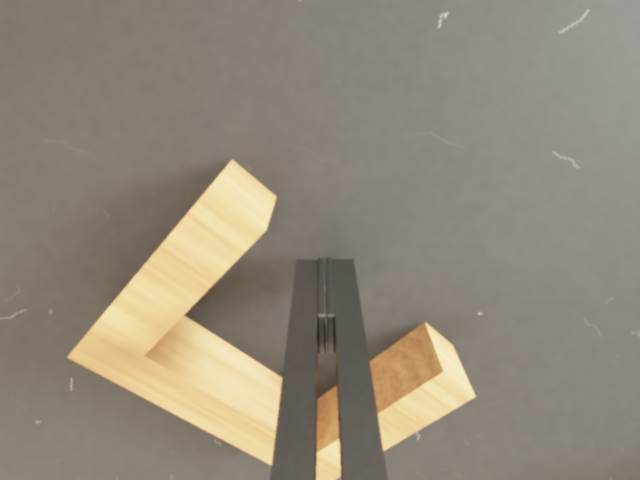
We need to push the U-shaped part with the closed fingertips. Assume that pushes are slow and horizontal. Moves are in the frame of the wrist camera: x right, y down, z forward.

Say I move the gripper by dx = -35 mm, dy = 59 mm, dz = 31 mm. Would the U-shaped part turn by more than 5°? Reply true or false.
false

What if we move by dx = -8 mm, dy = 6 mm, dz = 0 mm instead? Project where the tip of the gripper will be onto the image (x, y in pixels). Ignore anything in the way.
(300, 293)
